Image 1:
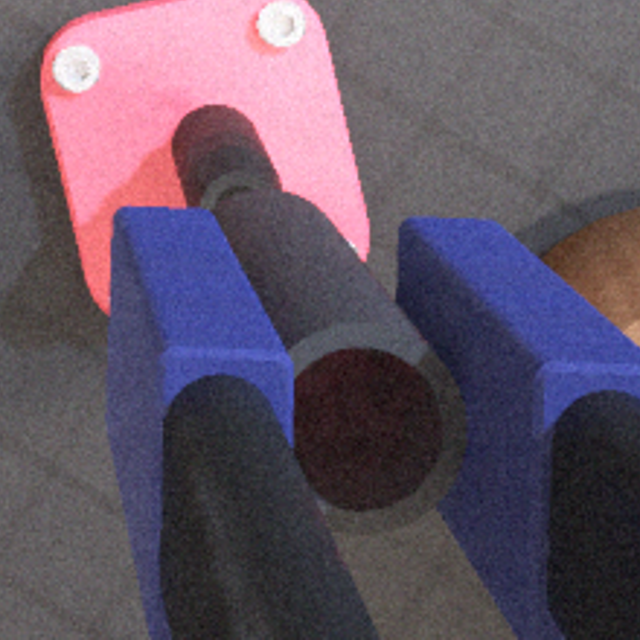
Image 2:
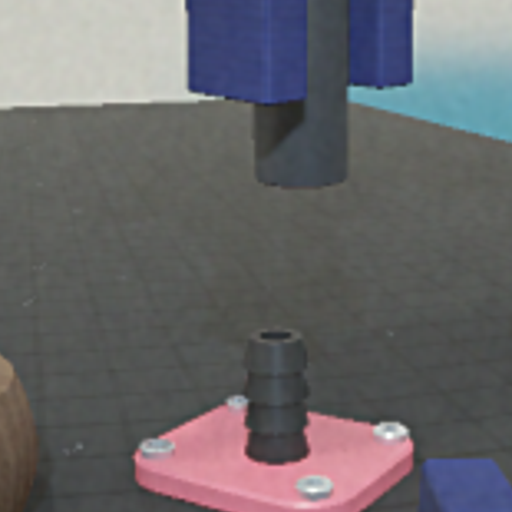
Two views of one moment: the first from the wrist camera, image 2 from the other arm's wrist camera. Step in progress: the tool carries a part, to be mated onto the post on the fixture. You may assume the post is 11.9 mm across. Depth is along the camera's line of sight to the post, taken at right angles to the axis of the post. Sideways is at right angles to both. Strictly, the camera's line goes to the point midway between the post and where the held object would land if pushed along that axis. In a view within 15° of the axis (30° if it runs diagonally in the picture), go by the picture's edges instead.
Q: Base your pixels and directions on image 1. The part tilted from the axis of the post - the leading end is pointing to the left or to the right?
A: Left
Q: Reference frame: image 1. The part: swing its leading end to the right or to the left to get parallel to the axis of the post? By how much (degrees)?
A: Right, 4°
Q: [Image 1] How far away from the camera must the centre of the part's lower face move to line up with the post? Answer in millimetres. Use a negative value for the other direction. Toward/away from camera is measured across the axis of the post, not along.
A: 5
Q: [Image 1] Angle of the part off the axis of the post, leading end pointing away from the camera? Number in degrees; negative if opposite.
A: 2
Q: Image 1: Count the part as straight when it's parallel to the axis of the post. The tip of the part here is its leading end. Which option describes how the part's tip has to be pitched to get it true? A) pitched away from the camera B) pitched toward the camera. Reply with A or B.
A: B
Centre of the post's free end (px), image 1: [239, 210]
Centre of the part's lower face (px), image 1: [266, 268]
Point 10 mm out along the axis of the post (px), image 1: [252, 244]
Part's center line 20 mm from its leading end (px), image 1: [316, 353]
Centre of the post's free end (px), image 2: [275, 335]
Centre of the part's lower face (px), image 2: [301, 177]
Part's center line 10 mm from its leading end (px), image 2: [301, 118]
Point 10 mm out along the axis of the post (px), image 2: [274, 280]
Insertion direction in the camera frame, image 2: [0.02, 0.99, 0.10]
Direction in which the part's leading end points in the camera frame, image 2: [0.01, 0.98, 0.18]
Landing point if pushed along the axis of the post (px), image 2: [302, 339]
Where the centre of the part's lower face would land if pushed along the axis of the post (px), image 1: [227, 167]
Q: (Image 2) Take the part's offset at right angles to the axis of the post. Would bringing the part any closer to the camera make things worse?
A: Yes
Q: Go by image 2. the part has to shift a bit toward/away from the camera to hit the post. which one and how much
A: away, 3 mm
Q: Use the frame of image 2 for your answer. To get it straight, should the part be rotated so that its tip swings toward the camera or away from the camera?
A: Toward the camera
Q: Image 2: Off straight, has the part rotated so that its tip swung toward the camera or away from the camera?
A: Away from the camera
